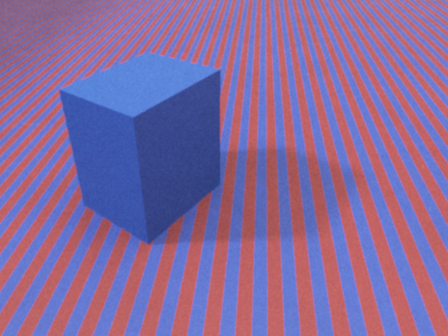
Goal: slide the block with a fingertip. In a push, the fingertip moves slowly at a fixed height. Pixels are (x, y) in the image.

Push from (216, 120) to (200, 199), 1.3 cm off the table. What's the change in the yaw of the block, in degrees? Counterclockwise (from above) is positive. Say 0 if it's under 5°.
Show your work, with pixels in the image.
In the image, it goes mostly down.
The center of mass is at (147, 141). Projected to the push's height, it's at (151, 173).
The push's line passes right of the center of mass.
Pushing down, right of the center of mass, turns it clockwise.
Answer: -49
